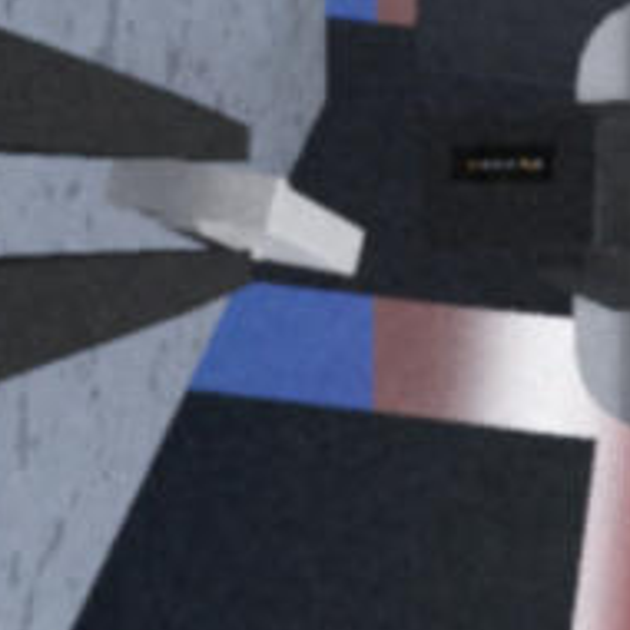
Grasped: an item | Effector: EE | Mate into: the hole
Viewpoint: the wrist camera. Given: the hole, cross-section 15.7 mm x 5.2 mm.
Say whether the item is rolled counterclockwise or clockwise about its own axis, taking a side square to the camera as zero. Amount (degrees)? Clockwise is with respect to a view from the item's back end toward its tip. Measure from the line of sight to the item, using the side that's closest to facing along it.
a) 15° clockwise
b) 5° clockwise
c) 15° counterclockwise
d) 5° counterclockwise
c
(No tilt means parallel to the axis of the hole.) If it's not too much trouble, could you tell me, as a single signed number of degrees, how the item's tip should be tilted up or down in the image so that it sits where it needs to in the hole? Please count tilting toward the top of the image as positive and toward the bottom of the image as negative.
+10°
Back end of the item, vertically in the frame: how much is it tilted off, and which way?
10°, up
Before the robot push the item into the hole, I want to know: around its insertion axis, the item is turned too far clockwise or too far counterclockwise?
Too far clockwise
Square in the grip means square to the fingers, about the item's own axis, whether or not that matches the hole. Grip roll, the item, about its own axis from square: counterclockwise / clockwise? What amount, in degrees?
Clockwise, 9°
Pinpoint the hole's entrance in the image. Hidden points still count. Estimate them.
[501, 163]
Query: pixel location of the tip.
[293, 241]
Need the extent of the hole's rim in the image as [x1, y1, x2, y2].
[449, 144, 554, 181]
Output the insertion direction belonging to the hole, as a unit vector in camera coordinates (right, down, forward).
[0.26, -0.01, 0.97]
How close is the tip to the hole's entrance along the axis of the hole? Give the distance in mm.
64.9 mm
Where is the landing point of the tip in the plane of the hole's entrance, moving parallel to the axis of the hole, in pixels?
[498, 252]
